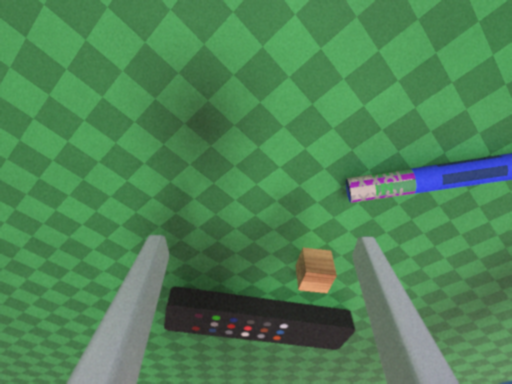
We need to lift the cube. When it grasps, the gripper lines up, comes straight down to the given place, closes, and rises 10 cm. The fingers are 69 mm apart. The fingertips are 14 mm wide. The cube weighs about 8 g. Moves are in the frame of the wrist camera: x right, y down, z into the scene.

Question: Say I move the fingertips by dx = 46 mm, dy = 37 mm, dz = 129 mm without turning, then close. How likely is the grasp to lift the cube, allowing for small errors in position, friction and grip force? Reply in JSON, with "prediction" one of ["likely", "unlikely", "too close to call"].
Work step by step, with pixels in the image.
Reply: Open fingertips: [273, 264] and [361, 265]
Their height above the table: 12 mm
Way in: clear.
The fingers overlap it by 11 mm from their tips.
Width at the pads: 24 mm
Once gripped, the pads press on it about 5° from head-on.
Weight: about 8 g
Center of mass: [314, 270], 8 mm horizontally from the middle of where it's gripped
The pads can hold that.
Answer: {"prediction": "likely"}

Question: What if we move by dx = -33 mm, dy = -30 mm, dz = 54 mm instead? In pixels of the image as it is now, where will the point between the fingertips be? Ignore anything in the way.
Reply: [199, 173]

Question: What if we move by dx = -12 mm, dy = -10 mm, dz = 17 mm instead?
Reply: [231, 213]

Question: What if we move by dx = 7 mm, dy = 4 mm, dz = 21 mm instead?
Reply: [275, 246]

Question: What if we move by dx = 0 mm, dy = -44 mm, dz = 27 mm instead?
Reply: [260, 138]

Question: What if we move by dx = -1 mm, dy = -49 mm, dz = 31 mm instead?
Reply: [258, 128]

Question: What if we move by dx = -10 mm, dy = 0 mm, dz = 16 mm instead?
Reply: [236, 239]
